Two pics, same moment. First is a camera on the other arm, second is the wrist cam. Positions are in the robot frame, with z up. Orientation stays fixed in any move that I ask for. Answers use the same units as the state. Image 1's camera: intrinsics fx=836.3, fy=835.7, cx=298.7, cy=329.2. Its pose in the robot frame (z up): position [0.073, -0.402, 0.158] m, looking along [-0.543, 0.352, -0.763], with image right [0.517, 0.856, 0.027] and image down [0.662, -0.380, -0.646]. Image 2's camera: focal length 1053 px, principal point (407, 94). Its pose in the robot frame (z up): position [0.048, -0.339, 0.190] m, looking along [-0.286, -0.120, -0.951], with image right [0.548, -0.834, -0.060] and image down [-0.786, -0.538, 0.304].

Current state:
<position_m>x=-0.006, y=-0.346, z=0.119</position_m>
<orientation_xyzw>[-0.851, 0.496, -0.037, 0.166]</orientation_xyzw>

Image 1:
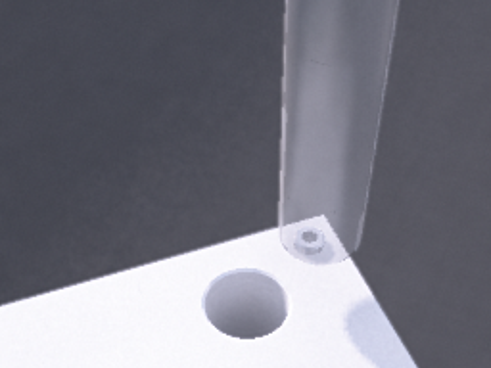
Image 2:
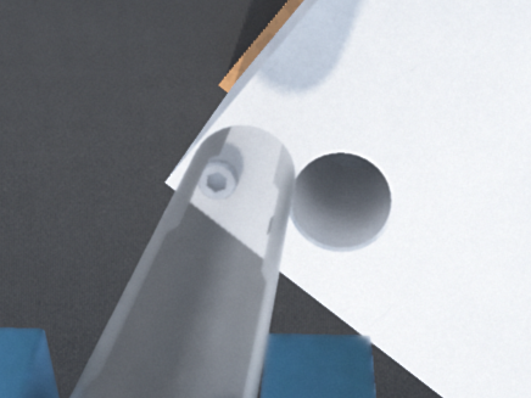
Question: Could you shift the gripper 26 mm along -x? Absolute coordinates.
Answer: x=-0.032, y=-0.346, z=0.119
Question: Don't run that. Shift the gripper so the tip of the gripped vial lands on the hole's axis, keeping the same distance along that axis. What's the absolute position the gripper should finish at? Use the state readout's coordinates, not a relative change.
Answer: x=-0.005, y=-0.360, z=0.119
